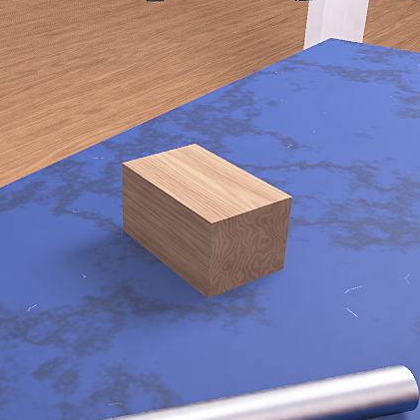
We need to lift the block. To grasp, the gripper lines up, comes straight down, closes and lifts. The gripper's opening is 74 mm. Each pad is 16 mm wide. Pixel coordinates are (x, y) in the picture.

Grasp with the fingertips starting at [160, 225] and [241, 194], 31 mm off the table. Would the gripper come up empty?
No
